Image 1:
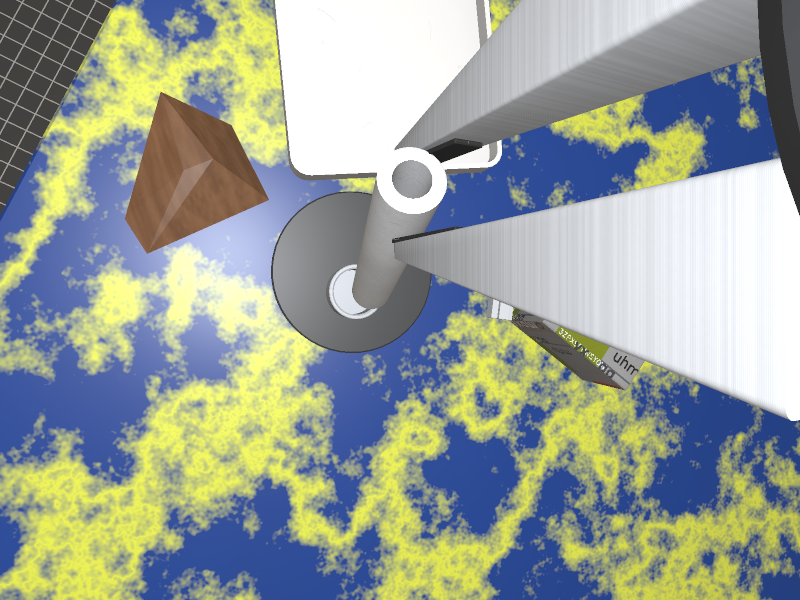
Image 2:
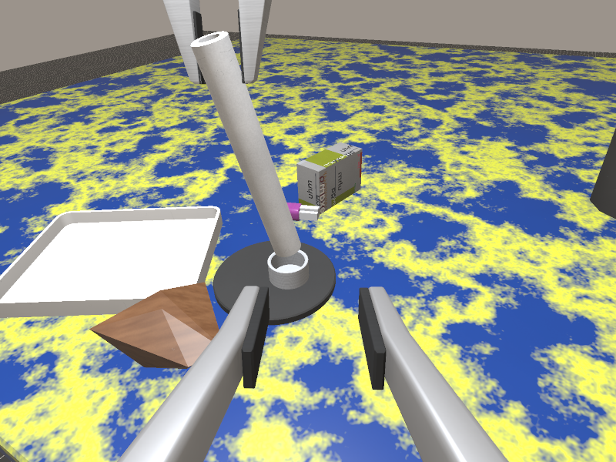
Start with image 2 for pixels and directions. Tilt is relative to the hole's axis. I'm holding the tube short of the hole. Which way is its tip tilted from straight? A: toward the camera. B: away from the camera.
B
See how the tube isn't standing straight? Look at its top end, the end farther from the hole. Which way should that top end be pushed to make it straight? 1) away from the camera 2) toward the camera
1
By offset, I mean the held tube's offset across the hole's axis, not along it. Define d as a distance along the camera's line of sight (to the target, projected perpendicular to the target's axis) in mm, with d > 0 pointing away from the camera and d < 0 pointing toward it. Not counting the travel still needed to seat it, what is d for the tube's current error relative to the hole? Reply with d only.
6
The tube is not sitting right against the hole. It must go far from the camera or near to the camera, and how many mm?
Near to the camera, by 6 mm.
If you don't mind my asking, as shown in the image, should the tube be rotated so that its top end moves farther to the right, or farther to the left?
Its top end should move 12° farther to the right.
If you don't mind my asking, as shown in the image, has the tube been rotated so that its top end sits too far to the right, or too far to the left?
Its top end sits 12° too far to the left.
